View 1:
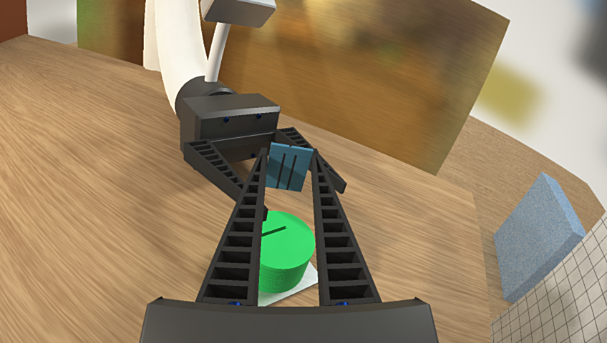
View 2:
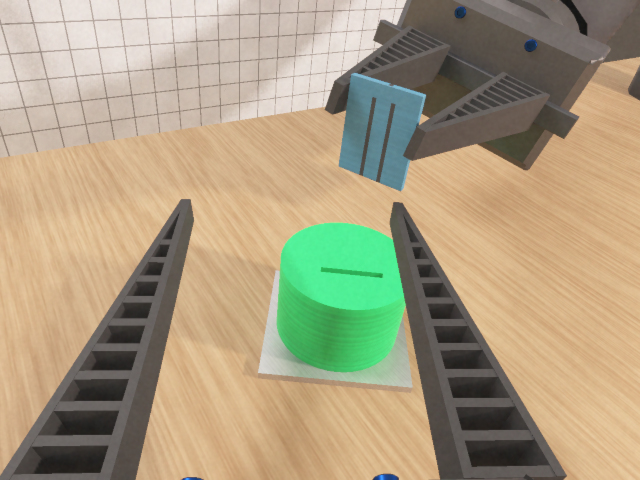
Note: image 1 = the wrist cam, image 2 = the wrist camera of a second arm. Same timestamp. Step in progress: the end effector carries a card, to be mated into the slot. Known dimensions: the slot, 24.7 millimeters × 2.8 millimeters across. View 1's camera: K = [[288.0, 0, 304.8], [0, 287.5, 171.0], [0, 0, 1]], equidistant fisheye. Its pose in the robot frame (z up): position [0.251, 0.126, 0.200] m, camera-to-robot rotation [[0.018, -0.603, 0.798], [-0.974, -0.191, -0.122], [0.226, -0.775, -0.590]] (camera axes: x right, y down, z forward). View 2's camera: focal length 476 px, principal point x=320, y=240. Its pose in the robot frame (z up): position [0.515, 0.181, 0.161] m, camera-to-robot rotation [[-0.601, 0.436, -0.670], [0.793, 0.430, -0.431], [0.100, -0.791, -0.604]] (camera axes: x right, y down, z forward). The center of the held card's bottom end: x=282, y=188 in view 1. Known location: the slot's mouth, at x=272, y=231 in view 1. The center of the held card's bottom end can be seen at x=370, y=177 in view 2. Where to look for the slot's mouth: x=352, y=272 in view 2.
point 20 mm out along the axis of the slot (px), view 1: x=276, y=213
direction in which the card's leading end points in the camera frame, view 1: [-0.23, 0.77, 0.59]
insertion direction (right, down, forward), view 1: [-0.23, 0.77, 0.59]
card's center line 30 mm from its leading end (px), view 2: x=386, y=90
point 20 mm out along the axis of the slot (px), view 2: x=359, y=231
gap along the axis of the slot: 42.7 mm
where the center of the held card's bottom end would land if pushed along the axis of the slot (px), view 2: x=352, y=272
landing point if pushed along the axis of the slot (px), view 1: x=272, y=231

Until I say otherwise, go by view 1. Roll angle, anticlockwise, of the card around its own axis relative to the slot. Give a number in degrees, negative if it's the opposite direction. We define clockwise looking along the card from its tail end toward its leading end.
-31.1

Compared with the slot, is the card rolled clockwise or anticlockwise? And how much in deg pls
clockwise, 31.1°
